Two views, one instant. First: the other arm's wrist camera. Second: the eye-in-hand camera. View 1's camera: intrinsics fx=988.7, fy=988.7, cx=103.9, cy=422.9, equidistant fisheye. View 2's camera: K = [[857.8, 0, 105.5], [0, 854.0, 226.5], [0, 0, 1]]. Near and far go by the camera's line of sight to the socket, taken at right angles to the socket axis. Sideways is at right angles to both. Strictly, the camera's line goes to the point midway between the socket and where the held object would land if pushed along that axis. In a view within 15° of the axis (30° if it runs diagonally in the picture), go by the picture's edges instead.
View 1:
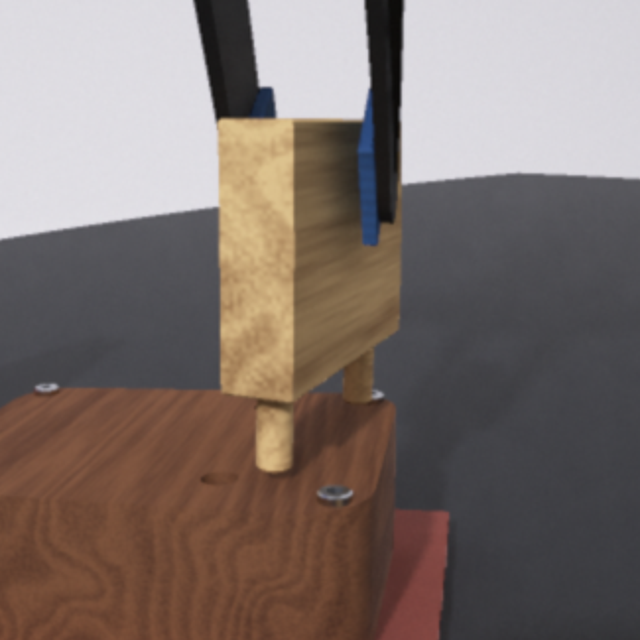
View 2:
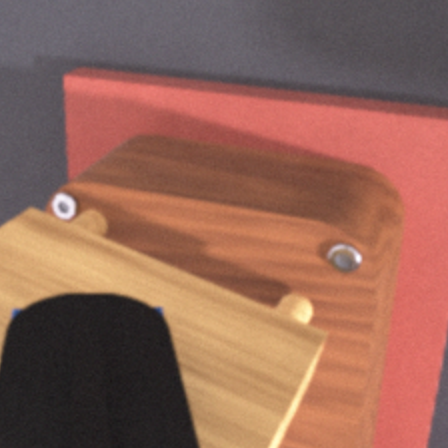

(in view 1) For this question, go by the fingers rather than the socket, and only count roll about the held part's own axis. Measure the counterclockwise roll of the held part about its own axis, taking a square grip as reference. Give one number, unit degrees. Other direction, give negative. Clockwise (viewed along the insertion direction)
-12
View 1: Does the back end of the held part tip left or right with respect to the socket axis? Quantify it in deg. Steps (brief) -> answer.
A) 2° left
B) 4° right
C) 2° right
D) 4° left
Leading end at x=320, y=431
50 mm back along its center line: x=323, y=136
If it were straight, that would be at x=309, y=136
The difference has a component of 13.2 px right
At about 6.14 px/mm, that's 13.2 / 6.14 = 2.1 mm
Its back end leans asin(2.1 / 50) = 2° that way, so its leading end points left
So: C
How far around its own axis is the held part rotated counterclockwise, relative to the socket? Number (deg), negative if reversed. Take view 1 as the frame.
-12
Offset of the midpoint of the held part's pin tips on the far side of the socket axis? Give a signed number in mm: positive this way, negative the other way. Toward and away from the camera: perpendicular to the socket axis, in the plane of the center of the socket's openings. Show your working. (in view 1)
View 1: leading end at x=320, y=431, socket at x=247, y=439
View 2: leading end at x=191, y=263, socket at x=191, y=318
Let g be the gap along the axis, d the offset away from view 1's camera, and s the offset to the right in view 1
s ≈ 12.8 mm
In view 1 it looks 0.8 mm out along the axis: 0.95 g + 0.31 d - 0.01 s = 0.8
In view 2 it looks -6.0 mm across the axis (right is positive): -0.76 d - 0.65 s = -6.0
Solving: g = 2.0 mm, d = -3.1 mm
So: -3.1
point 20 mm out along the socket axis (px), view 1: x=242, y=327
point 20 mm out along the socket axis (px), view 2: x=148, y=375
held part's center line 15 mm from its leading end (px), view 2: x=159, y=298
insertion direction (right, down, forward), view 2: [0.45, -0.40, 0.80]
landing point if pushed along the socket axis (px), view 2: x=195, y=258
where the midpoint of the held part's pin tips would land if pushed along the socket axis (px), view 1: x=320, y=442
